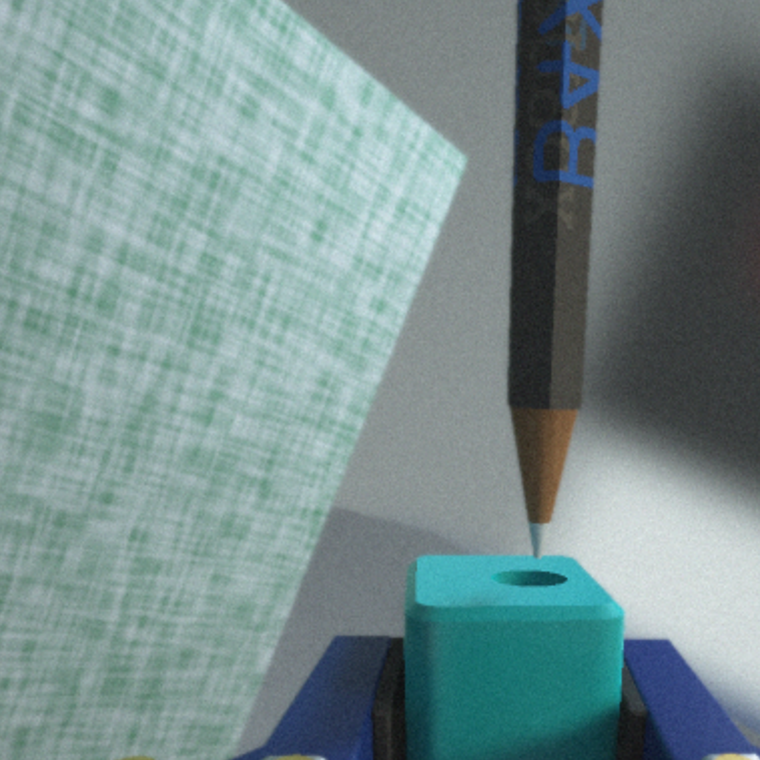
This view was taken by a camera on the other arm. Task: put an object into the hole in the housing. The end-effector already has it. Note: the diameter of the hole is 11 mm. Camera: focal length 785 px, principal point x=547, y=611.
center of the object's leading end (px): x=537, y=557
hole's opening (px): x=529, y=578
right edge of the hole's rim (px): x=567, y=579
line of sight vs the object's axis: 76°
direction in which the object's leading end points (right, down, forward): [-0.04, 0.95, 0.31]
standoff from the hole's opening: 4 mm
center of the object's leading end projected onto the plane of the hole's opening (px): x=536, y=590
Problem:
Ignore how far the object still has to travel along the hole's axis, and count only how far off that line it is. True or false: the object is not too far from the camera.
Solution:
True
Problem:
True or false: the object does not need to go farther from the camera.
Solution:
False
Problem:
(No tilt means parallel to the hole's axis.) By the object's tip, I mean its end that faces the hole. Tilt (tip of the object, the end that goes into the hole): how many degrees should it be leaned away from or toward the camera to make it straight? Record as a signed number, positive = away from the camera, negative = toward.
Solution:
-3°
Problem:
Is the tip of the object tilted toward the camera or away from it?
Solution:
away
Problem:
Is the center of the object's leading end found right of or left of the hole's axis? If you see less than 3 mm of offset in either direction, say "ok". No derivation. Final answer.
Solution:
ok
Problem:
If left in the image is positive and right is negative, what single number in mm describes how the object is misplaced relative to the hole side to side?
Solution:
-1 mm
